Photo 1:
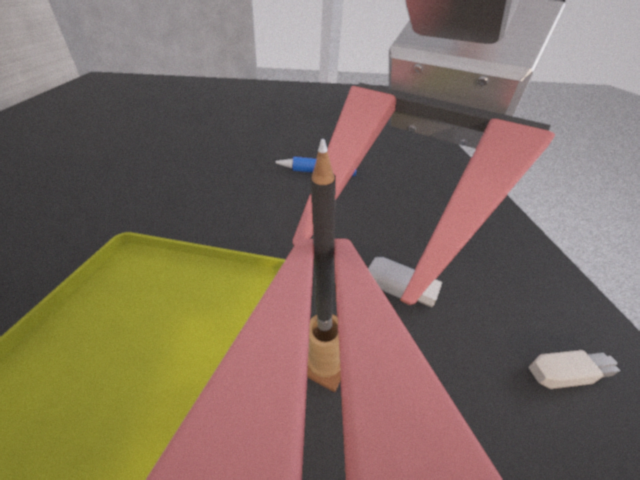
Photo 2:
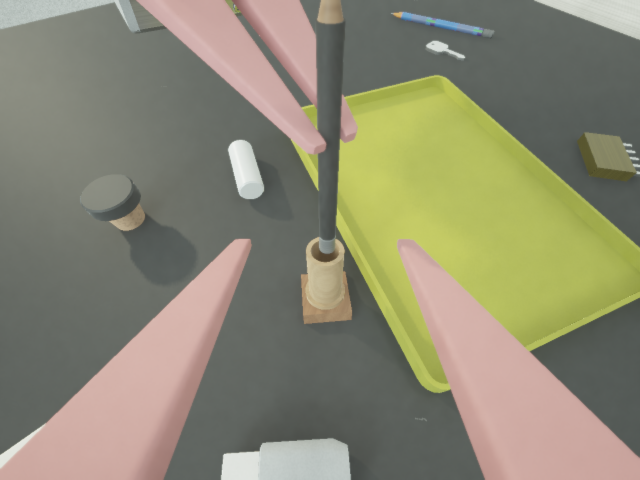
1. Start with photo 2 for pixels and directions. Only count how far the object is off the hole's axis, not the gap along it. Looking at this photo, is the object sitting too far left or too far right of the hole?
It's sitting too far right.

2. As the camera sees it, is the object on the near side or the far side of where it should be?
the near side
